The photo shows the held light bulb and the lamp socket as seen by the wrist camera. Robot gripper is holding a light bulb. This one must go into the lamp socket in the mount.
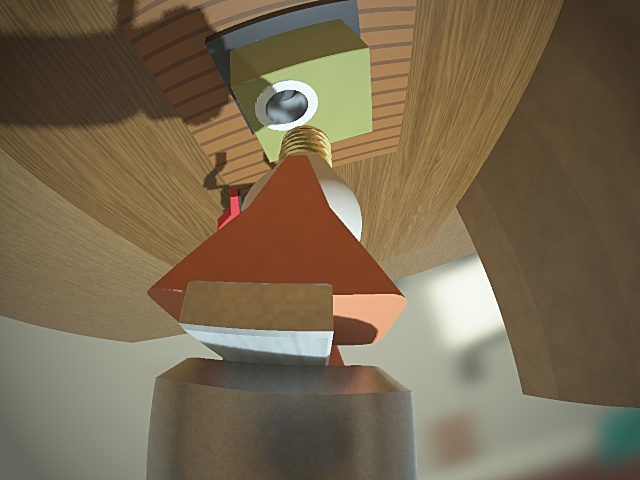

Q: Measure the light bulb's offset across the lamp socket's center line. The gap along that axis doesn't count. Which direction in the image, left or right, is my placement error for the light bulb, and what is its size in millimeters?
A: Right, 3.8 mm
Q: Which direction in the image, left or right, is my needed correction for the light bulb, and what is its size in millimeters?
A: Left, 3.8 mm
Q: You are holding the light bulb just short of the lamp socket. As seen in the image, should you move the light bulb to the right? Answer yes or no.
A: No
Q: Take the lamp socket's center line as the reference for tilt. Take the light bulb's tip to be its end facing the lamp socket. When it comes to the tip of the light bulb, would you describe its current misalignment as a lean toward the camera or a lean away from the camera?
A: Away
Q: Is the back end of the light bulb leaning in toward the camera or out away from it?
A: toward
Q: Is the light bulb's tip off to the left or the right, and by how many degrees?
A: The right, 12°
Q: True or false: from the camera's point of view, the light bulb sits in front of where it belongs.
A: True
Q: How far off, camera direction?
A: 2.8 mm too close to the camera.
